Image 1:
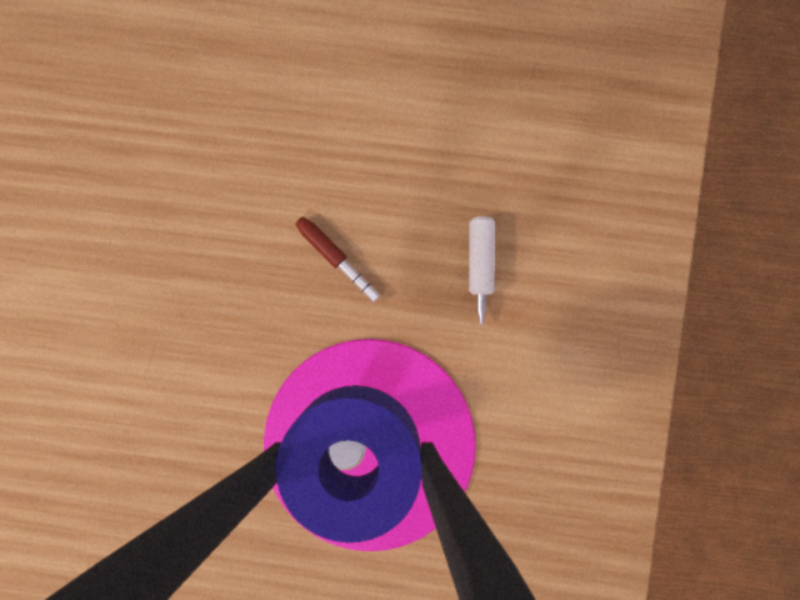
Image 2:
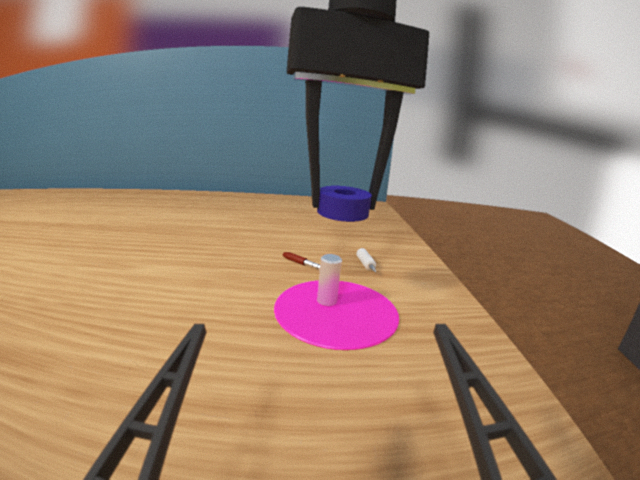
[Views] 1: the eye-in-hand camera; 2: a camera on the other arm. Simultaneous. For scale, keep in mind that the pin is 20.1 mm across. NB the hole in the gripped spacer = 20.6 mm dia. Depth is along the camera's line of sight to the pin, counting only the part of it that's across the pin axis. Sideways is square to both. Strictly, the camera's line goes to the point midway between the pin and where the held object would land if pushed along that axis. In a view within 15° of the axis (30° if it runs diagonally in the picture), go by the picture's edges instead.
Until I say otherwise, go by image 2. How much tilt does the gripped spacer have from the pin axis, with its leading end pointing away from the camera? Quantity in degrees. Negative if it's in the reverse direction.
+2.0

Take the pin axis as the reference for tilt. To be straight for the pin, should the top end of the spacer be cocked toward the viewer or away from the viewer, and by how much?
Away from the viewer, 2.0°
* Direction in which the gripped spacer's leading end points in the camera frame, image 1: [0.03, -0.03, 1.00]
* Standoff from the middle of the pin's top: 39.9 mm
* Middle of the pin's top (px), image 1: [343, 450]

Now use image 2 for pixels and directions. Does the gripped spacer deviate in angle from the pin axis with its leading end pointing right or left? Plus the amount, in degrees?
0.0 deg
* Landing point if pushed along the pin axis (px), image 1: [365, 421]
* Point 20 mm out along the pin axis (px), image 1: [337, 465]
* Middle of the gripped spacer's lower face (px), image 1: [355, 449]
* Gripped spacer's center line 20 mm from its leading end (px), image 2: [345, 192]
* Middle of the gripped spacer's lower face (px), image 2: [342, 213]

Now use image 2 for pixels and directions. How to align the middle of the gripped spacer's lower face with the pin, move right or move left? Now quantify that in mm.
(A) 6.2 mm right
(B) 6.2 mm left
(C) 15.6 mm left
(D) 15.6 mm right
B

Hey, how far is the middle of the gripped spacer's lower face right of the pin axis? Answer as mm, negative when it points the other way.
+6.2

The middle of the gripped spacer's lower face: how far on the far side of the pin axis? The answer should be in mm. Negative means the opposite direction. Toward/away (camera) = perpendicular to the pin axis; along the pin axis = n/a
+15.8
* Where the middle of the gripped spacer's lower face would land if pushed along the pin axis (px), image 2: [338, 252]
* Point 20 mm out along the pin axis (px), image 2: [333, 237]
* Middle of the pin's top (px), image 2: [331, 257]
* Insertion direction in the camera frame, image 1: [0.02, 0.00, 1.00]
